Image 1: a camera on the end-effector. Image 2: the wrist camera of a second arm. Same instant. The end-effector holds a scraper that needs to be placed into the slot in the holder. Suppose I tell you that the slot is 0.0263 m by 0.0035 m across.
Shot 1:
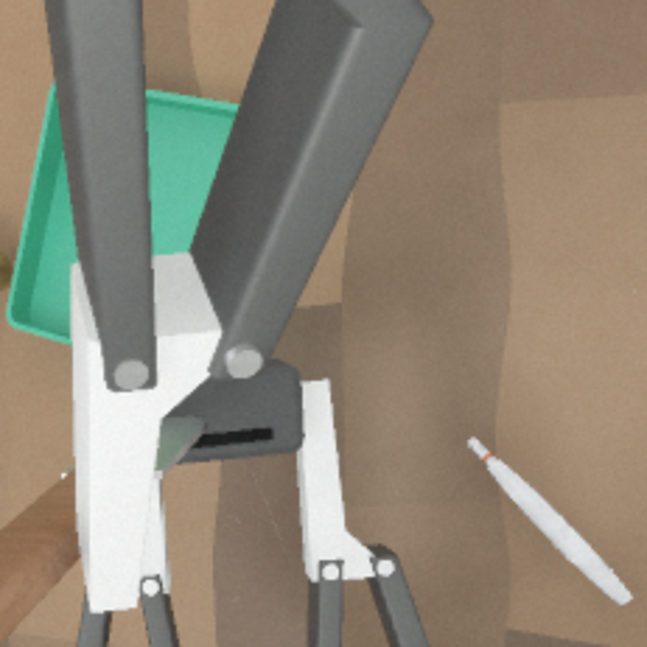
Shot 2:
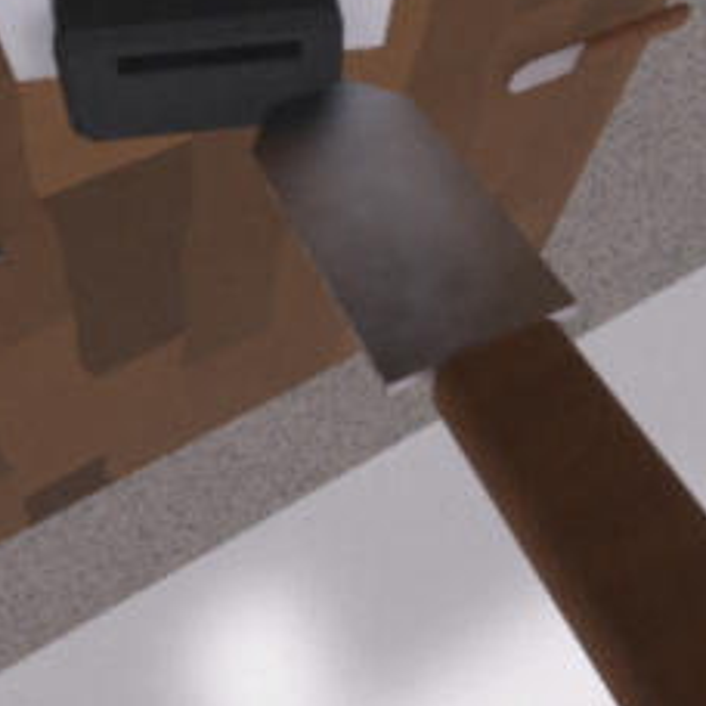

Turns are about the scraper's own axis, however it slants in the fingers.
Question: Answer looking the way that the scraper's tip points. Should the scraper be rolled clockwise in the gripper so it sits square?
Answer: Yes
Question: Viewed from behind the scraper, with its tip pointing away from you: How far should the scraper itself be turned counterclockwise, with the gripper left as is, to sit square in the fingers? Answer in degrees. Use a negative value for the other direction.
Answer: -6
